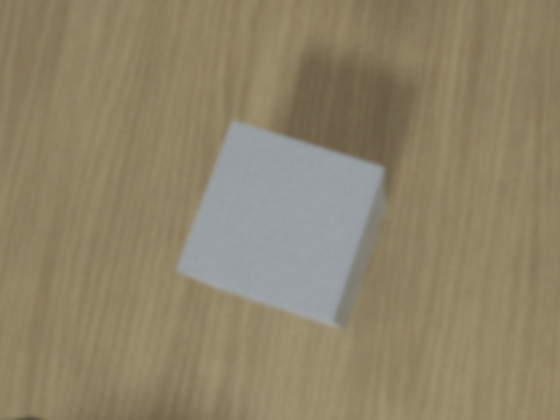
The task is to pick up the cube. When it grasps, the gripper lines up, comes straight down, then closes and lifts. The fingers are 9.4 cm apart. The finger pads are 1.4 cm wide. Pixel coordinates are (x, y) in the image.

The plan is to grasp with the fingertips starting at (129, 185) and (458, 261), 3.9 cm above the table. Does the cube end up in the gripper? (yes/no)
yes
